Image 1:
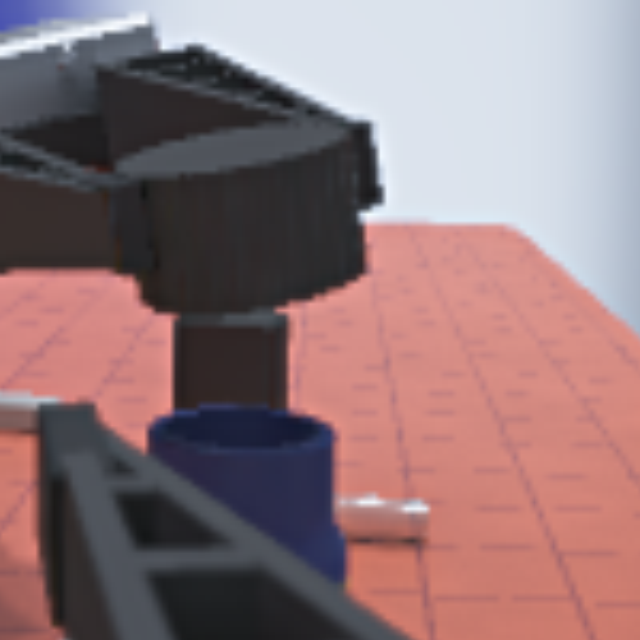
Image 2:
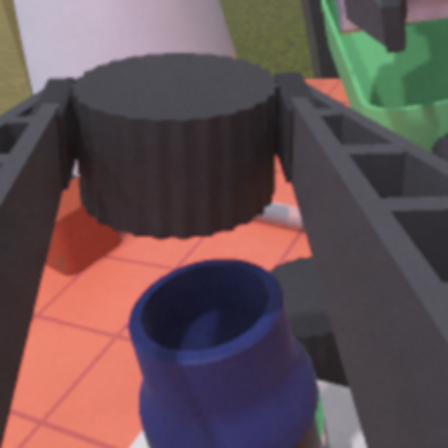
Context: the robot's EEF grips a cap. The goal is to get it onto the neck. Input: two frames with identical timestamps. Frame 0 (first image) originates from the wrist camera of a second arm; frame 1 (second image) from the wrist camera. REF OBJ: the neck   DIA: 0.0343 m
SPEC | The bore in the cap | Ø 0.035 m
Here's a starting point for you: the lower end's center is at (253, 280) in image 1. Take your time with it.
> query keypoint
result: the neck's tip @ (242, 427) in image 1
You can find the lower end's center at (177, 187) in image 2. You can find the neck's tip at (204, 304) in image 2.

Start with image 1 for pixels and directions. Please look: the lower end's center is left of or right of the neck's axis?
right
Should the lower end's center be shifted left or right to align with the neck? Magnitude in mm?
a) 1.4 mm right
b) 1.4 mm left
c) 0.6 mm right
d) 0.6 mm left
b
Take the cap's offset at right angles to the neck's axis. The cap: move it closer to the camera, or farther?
Farther
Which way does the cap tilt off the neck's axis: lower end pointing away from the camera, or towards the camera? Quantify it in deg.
6.3 degrees away
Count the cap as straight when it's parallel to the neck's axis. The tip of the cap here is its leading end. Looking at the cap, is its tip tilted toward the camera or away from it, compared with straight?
away
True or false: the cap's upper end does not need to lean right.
false
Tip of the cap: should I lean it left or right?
Left.
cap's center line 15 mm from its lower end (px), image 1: (240, 196)
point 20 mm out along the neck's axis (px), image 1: (245, 316)
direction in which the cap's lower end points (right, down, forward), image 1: [0.20, 0.93, 0.31]
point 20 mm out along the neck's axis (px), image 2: (183, 225)
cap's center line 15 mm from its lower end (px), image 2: (176, 121)
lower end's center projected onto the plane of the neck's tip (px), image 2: (205, 293)
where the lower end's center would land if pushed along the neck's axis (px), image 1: (250, 432)
